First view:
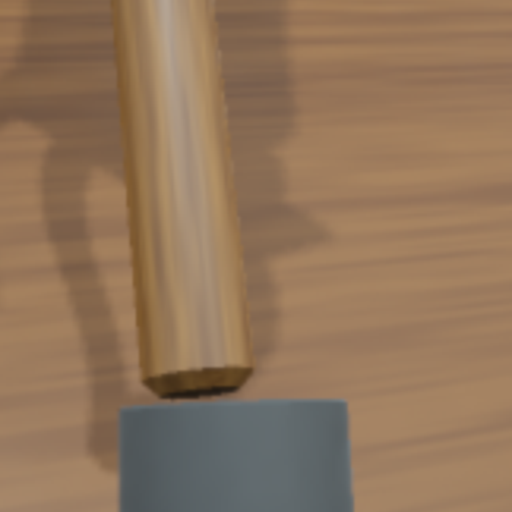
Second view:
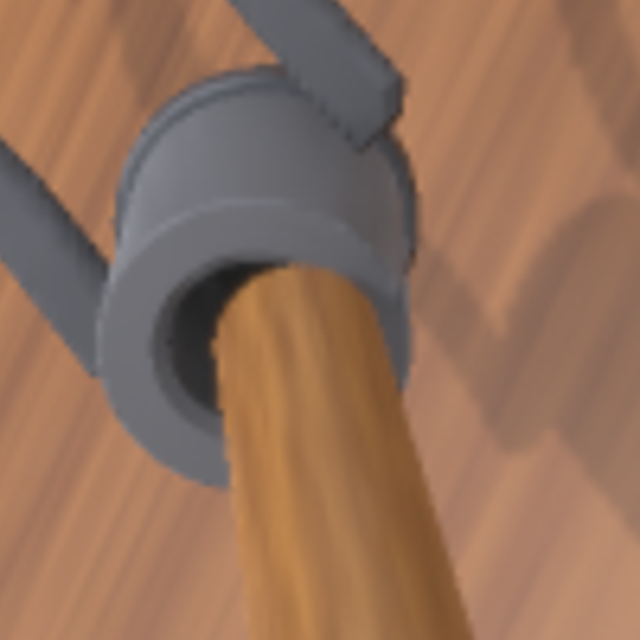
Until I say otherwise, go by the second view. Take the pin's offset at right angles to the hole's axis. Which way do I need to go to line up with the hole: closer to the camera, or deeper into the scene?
Deeper into the scene.
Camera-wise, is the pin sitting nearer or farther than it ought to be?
nearer
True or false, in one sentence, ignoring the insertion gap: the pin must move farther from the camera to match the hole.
True, it must move farther from the camera.
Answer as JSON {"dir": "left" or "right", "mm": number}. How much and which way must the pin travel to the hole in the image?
{"dir": "left", "mm": 3.2}
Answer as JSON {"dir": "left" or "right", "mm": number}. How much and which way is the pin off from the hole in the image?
{"dir": "right", "mm": 3.2}
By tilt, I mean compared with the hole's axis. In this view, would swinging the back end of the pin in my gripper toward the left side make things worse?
No
